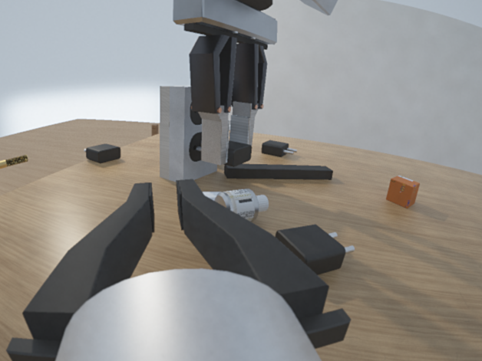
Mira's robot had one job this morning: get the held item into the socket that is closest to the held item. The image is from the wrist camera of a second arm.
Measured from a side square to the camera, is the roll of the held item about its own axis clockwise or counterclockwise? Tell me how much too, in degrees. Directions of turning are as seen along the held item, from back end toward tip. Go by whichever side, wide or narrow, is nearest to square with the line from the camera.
counterclockwise, 16.1°
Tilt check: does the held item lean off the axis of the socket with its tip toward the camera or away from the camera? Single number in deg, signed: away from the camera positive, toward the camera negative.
0.0
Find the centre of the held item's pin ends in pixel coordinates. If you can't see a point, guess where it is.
[203, 146]
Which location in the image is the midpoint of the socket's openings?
[200, 146]
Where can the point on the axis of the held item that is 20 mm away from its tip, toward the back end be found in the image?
[219, 150]
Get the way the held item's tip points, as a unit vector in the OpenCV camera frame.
[-0.75, -0.25, 0.61]
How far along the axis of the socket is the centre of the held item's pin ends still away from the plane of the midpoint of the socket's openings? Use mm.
3 mm
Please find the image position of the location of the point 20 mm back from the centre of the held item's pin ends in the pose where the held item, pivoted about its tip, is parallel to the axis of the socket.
[219, 150]
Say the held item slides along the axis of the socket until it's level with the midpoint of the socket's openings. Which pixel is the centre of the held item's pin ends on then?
[200, 146]
